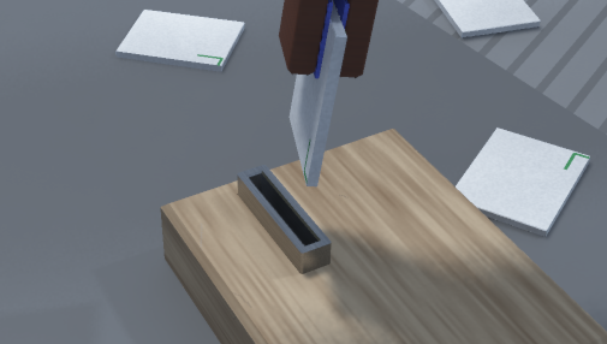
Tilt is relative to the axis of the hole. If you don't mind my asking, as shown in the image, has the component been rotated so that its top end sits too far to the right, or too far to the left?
Its top end sits 8.2° too far to the right.

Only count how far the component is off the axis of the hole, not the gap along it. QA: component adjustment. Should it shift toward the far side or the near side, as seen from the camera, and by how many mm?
Far side, 6.2 mm

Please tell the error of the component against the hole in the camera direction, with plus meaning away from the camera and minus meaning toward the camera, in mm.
-6.2 mm

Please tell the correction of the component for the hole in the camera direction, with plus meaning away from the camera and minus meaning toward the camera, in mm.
+6.2 mm

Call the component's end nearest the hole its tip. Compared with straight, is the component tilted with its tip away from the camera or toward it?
It's tilted with its tip toward the camera.

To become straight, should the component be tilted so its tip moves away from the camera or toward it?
It should be tilted so its tip moves away from the camera.

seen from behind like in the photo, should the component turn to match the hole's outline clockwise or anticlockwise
anticlockwise

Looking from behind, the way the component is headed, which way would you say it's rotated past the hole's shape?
Clockwise.

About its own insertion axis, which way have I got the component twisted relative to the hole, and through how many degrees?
Clockwise, through 21.5 degrees.

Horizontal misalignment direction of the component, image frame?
right

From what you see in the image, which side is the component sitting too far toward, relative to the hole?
The right
